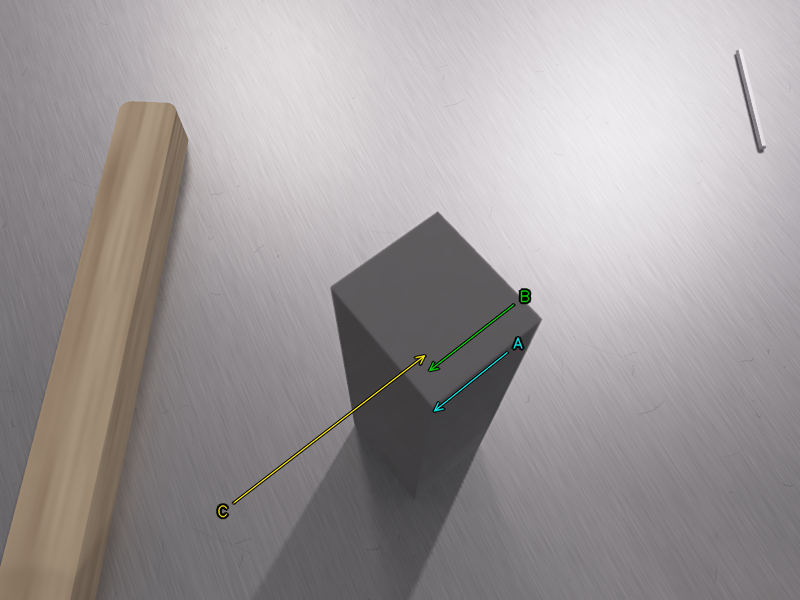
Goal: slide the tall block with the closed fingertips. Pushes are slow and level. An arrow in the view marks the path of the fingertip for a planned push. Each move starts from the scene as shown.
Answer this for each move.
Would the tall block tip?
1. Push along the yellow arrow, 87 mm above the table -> Yes.
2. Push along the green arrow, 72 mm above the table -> Yes.
